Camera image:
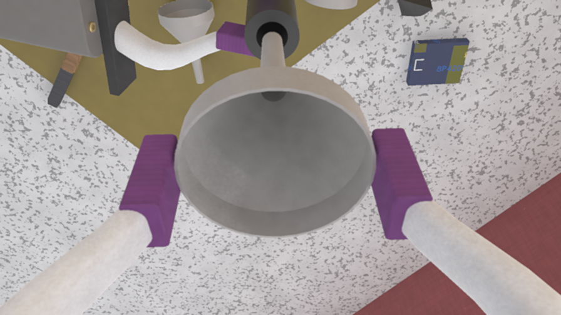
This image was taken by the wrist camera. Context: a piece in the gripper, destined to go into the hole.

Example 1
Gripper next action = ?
It's lined up and straight, so slide it straight in.

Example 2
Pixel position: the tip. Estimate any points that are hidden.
(272, 41)

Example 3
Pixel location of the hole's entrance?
(272, 36)

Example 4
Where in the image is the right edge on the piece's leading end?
(282, 41)

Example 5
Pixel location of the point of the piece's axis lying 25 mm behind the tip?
(273, 71)

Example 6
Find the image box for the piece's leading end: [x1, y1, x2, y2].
[262, 32, 282, 50]

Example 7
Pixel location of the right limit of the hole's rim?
(288, 36)

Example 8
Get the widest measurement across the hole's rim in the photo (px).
32

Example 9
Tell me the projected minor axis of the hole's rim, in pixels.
30

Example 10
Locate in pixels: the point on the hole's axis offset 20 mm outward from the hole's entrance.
(272, 59)

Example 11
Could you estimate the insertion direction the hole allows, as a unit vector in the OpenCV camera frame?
[-0.03, -0.65, 0.76]

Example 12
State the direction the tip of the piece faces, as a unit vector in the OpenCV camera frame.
[-0.03, -0.65, 0.76]

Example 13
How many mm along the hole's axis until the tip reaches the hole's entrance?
4 mm

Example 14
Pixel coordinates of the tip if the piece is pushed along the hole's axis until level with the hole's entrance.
(272, 36)
